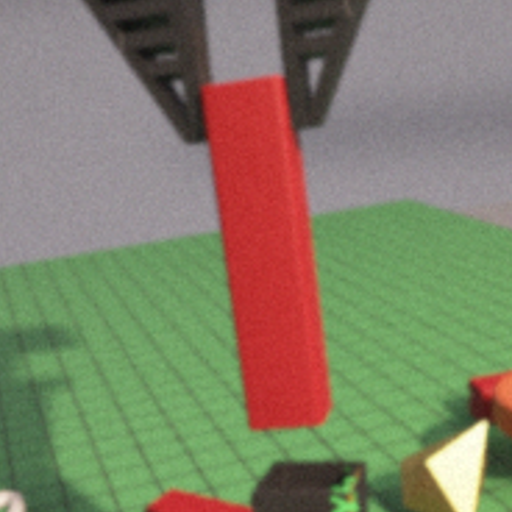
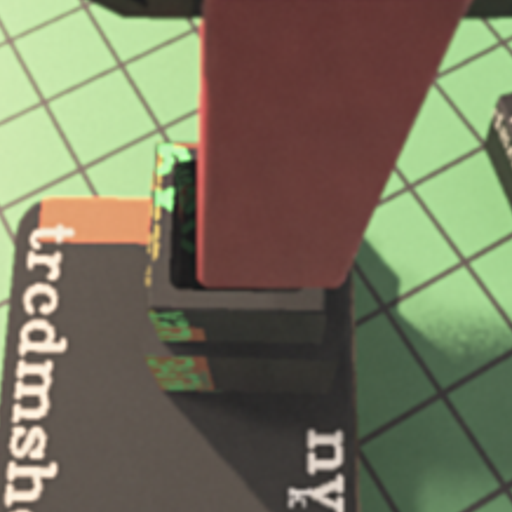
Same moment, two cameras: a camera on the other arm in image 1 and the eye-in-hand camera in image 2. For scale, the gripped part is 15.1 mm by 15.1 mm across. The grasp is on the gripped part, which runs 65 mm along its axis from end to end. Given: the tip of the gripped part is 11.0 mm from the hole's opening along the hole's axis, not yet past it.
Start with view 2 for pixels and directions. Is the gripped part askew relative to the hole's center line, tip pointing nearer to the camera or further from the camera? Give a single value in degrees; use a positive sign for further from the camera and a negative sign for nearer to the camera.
-1

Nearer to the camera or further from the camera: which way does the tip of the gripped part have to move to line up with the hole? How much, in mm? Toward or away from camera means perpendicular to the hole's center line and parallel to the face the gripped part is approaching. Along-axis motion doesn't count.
Further, 2.7 mm

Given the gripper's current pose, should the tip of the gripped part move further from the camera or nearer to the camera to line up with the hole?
Further
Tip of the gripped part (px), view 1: (291, 419)
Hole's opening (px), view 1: (310, 475)
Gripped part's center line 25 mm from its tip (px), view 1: (275, 295)
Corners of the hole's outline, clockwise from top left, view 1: (281, 463), (354, 463), (342, 488), (264, 487)
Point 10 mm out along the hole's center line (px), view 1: (307, 427)
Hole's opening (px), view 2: (238, 224)
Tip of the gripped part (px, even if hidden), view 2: (269, 217)
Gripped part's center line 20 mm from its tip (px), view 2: (282, 151)
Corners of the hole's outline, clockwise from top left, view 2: (173, 159), (305, 160), (306, 292), (168, 290)
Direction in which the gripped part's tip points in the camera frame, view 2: [0.00, 0.46, 0.89]
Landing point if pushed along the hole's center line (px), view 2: (269, 245)
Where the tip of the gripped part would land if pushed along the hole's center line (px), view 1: (295, 471)
